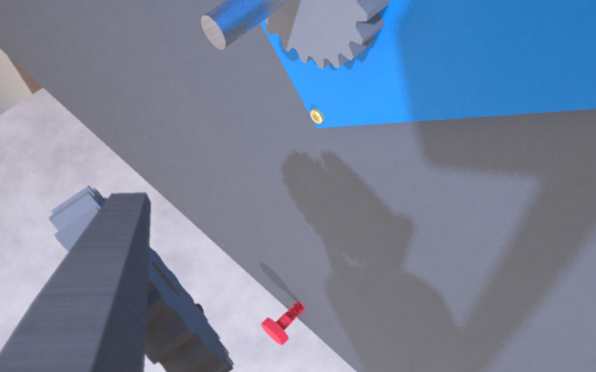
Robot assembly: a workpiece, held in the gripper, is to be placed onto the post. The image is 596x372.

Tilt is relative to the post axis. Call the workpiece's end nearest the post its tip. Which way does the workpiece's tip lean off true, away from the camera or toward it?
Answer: Toward
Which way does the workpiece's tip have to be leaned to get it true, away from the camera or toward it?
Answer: Away
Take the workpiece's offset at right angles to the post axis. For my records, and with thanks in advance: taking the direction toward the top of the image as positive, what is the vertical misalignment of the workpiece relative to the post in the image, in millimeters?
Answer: -36.2 mm
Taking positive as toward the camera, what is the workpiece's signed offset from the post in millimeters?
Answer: +5.8 mm
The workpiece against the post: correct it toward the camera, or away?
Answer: away
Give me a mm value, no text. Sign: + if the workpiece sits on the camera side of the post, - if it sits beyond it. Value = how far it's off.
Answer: 5.8
